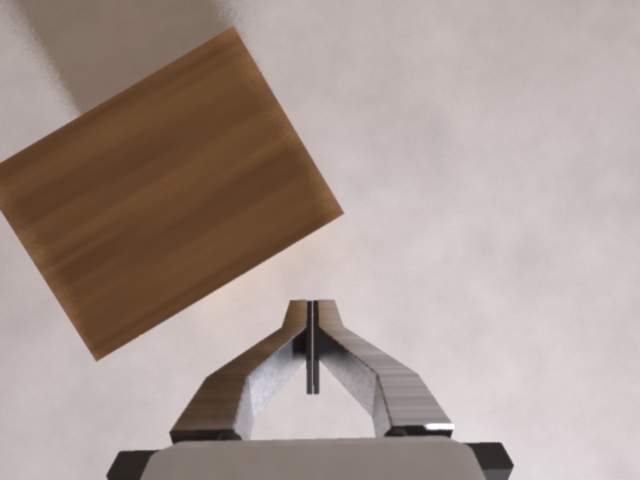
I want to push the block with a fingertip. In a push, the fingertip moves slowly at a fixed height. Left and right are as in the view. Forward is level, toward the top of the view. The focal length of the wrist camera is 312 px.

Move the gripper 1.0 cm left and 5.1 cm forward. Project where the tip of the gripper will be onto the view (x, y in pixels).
(287, 186)

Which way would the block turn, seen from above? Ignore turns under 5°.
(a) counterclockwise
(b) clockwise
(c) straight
a
